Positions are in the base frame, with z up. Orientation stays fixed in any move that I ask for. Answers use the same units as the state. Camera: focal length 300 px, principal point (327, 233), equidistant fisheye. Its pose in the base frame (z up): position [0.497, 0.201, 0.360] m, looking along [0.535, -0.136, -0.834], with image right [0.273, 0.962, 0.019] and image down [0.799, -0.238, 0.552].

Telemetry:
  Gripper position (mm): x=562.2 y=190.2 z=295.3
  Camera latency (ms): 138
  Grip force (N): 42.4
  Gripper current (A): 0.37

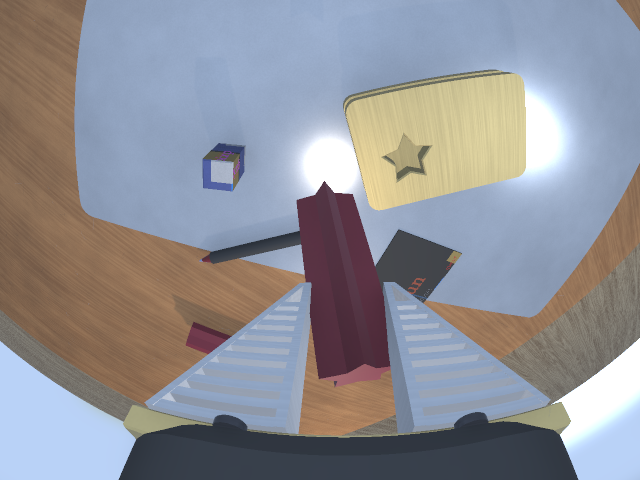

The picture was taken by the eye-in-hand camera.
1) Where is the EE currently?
x=562.2 y=190.2 z=295.3

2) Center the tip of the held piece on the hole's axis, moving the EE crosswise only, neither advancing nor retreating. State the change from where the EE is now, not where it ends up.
x=1.1 y=41.6 z=0.0

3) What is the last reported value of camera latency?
138 ms
